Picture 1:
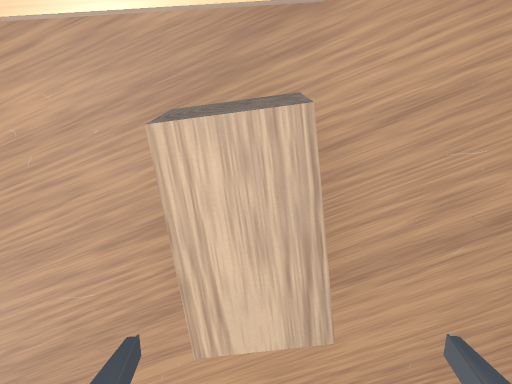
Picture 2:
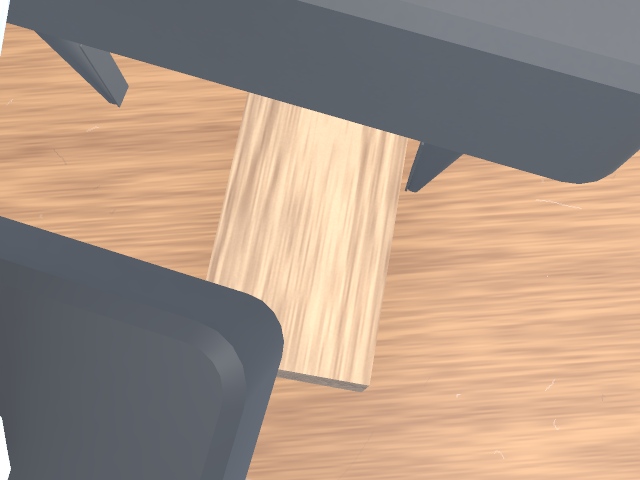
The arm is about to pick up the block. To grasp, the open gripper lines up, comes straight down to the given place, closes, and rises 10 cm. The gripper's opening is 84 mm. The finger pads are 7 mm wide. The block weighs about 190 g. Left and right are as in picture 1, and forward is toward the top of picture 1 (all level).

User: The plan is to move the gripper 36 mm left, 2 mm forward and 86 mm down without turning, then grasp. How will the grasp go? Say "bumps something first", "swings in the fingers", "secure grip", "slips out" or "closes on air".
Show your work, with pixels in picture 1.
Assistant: Open fingertips: (111, 223) and (289, 222)
Their height above the table: 18 mm
Way in: a finger hits the block at (297, 244).
Answer: bumps something first
